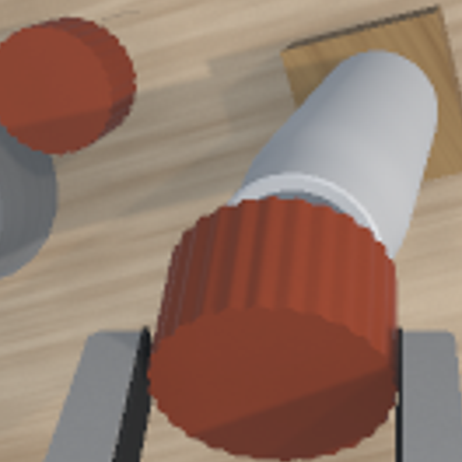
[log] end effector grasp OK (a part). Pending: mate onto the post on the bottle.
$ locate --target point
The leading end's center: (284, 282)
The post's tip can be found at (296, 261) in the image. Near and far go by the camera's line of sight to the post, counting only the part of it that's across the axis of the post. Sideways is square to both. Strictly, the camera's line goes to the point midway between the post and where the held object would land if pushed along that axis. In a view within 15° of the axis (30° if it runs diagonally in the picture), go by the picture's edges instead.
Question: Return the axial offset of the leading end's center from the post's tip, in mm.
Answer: 9.0 mm
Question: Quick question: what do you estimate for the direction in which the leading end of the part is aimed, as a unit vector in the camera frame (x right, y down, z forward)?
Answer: [0.00, -0.74, 0.67]
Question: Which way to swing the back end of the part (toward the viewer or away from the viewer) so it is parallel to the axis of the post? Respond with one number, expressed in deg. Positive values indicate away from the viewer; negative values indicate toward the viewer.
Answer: -21
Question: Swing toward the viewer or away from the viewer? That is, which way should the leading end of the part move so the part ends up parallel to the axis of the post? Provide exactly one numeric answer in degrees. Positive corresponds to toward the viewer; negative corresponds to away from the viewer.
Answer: -21
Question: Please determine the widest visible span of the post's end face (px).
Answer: 172 px
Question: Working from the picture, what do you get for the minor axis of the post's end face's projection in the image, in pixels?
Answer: 157 px
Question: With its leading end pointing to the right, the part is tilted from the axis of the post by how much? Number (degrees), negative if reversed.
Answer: -16
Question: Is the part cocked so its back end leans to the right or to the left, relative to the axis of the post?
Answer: Right
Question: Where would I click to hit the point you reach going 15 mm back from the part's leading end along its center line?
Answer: (275, 362)
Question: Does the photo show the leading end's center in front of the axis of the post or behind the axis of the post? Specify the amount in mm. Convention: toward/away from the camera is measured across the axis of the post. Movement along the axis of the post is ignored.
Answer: Behind, 0.1 mm
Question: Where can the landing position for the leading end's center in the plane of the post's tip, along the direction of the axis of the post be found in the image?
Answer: (295, 262)
